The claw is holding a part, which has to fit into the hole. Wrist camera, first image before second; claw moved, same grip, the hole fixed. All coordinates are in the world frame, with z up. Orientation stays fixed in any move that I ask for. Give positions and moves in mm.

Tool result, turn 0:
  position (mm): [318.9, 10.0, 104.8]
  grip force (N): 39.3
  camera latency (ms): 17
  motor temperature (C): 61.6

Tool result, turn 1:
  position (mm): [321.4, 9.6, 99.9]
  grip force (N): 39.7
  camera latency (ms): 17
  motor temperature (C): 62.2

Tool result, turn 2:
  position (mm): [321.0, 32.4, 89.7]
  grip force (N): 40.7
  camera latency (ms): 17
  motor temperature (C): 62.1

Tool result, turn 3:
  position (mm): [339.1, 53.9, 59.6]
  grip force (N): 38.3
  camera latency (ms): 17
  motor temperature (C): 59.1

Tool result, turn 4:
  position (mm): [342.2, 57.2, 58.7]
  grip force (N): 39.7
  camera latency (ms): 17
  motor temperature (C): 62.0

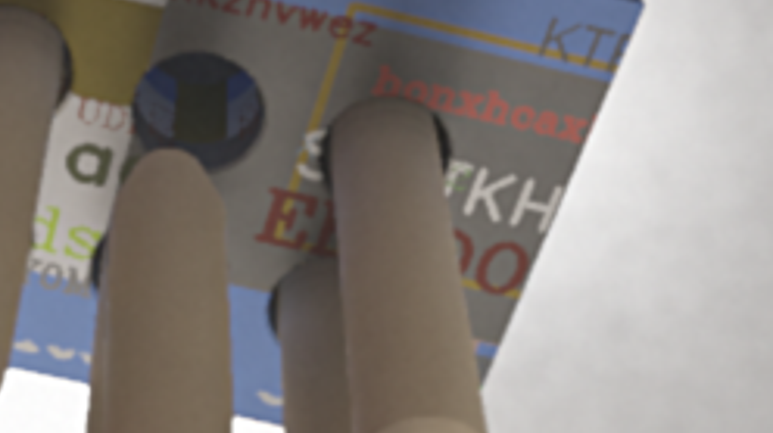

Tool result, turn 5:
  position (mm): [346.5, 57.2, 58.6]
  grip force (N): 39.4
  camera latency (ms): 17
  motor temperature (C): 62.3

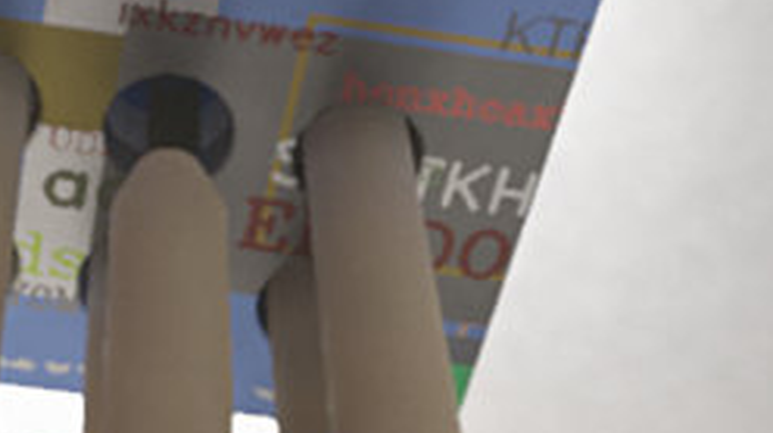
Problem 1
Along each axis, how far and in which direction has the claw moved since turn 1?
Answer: [25.1, 47.6, -41.3]
